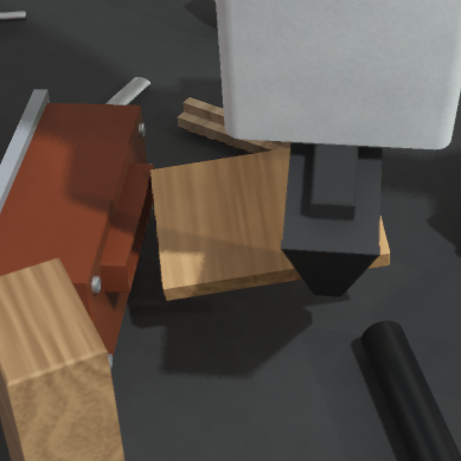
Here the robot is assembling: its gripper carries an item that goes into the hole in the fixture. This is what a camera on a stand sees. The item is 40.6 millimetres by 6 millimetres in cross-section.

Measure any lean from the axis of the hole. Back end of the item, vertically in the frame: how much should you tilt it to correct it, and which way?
11°, down
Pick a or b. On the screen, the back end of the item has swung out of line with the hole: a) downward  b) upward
b
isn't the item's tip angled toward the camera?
yes
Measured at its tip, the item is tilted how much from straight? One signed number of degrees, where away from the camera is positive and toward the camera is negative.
-6°
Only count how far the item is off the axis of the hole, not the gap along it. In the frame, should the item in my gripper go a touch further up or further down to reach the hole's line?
up
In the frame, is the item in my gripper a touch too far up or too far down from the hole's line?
down
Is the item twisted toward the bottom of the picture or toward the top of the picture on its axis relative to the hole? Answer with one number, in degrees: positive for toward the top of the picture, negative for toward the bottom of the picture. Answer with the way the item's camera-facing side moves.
-16
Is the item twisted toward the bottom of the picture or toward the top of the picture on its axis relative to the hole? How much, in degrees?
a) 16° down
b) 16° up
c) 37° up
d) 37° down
a
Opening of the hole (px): (142, 225)
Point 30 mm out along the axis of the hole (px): (248, 229)
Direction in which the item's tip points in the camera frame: [-0.99, 0.16, -0.01]
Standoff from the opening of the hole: 0.005 m
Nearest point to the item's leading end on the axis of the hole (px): (158, 226)
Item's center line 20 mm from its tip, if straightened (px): (228, 236)
